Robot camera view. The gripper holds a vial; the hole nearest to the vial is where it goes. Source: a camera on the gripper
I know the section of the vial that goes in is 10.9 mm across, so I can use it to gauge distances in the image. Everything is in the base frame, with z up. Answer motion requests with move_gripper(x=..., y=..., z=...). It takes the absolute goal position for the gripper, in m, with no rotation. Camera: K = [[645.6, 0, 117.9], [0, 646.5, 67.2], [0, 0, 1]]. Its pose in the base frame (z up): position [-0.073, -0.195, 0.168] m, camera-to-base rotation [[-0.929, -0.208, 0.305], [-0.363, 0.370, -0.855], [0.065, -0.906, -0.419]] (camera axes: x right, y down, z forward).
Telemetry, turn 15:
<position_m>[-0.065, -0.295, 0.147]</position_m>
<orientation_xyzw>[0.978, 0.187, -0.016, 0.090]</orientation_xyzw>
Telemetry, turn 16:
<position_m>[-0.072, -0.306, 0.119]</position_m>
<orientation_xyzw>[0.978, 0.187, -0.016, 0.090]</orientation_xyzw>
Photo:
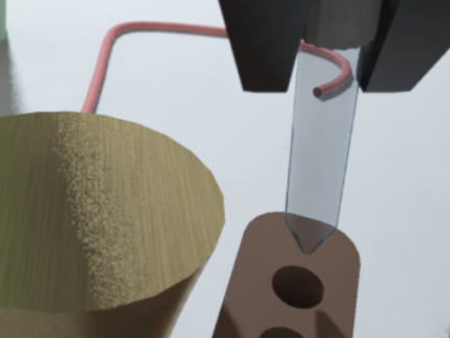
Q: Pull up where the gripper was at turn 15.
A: [-0.065, -0.295, 0.147]

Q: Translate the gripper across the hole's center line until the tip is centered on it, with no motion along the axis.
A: move_gripper(x=-0.072, y=-0.302, z=0.118)

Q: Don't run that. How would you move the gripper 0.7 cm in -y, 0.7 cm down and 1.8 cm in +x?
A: move_gripper(x=-0.054, y=-0.313, z=0.112)

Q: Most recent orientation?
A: [0.978, 0.187, -0.016, 0.090]
